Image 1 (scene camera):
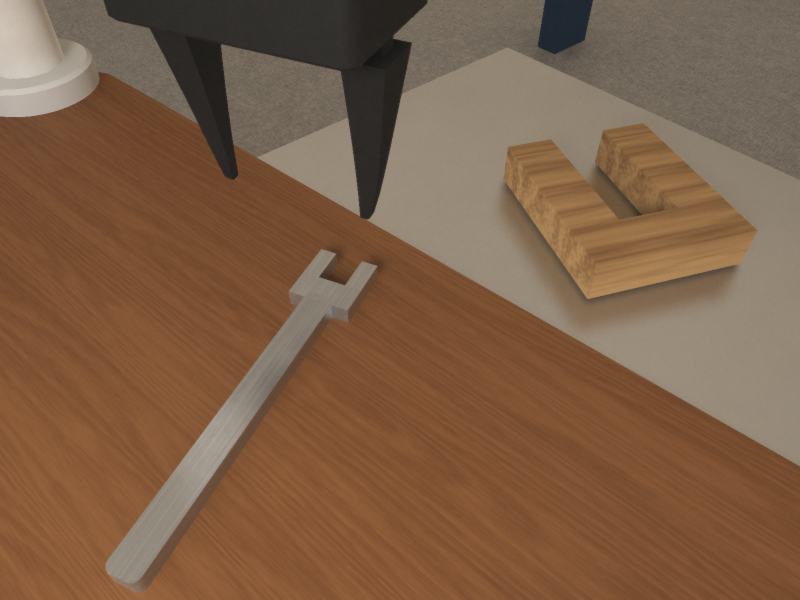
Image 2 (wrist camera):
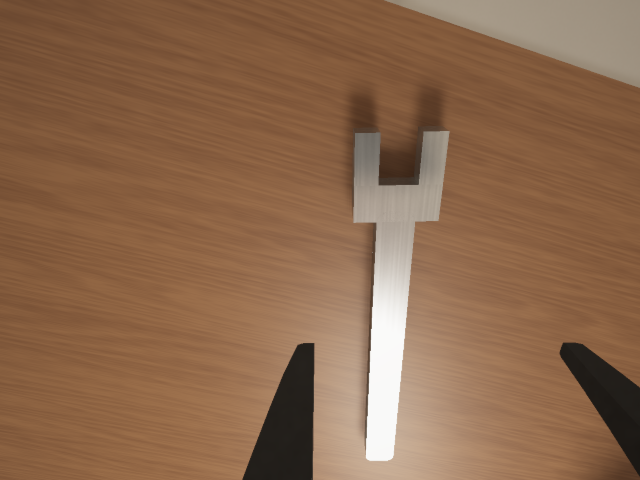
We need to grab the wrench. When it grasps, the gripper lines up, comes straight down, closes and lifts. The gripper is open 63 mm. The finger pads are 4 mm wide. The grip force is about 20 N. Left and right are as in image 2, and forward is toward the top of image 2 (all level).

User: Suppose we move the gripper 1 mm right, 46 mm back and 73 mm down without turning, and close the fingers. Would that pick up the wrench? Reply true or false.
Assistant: true

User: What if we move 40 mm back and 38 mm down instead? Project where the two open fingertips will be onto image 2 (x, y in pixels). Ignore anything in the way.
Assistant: (315, 358) and (479, 357)

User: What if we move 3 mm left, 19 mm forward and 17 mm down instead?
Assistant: (303, 251) and (535, 250)

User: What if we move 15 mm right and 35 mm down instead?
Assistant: (359, 275) and (549, 274)

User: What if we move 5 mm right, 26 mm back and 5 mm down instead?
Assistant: (330, 403) and (542, 402)
